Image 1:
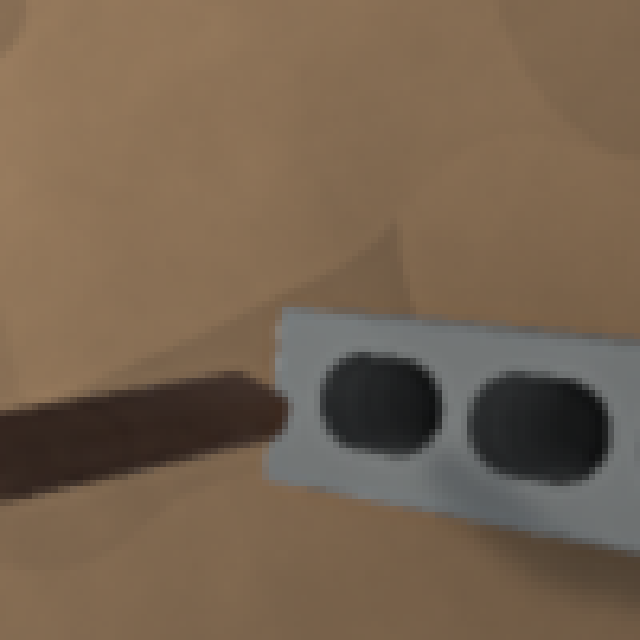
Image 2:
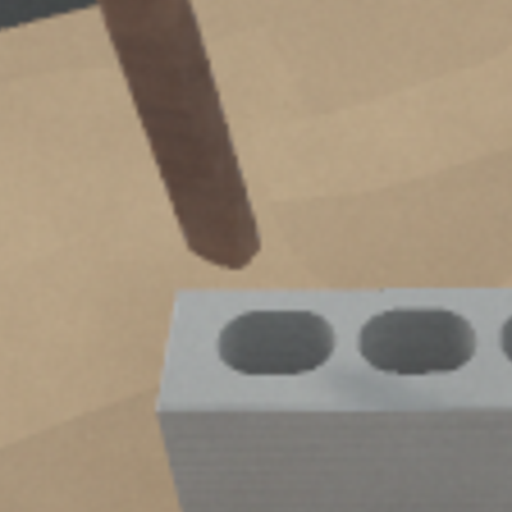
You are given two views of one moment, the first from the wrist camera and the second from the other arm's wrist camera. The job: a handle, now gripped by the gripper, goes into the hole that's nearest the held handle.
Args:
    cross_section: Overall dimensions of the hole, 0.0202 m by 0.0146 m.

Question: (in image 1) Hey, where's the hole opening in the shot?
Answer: (379,404)

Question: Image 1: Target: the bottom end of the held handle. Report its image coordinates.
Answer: (269,401)

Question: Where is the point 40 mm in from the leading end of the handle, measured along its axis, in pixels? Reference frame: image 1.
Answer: (59,444)

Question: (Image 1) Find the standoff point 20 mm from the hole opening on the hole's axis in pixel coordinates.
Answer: (307,408)

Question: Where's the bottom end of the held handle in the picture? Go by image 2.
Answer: (228,257)

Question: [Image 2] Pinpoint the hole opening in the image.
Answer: (276,341)

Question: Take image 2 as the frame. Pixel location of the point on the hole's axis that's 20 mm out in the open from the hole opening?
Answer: (265,258)

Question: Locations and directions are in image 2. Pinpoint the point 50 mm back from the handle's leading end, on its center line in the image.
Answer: (148,15)

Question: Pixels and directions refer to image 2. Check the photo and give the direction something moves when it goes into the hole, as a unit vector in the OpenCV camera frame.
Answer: [0.04, 0.69, 0.72]

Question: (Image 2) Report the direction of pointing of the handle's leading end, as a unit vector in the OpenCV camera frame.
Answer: [0.12, 0.60, 0.79]

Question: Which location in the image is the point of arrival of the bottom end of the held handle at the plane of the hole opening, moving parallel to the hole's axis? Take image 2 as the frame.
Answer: (242,341)

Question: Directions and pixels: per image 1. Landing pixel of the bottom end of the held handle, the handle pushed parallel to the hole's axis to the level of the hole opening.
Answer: (344,399)

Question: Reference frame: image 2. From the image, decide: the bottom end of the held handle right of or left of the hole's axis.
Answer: Left

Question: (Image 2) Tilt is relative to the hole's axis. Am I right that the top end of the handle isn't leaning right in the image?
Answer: Yes

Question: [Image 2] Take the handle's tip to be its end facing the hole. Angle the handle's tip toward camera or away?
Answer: toward

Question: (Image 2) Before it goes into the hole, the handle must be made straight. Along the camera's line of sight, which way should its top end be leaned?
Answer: Away from the camera

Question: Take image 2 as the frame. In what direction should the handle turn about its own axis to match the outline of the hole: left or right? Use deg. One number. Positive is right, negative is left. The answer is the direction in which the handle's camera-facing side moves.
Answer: 21

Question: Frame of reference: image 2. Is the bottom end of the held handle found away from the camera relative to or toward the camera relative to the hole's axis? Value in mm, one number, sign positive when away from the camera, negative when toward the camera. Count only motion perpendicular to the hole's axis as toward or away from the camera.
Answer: 1.1

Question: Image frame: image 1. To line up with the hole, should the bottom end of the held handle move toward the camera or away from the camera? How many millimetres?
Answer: Toward, 5.8 mm

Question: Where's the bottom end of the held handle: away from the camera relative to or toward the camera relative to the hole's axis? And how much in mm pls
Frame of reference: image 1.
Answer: Away, 5.8 mm
